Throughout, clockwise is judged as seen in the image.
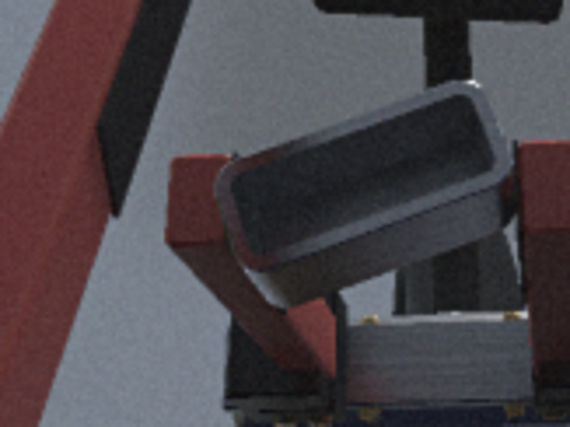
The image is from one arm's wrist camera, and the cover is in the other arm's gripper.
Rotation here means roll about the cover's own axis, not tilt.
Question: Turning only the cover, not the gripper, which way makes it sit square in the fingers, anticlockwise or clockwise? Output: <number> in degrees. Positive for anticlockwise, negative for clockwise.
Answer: -19
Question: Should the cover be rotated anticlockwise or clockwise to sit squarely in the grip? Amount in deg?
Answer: 19° clockwise
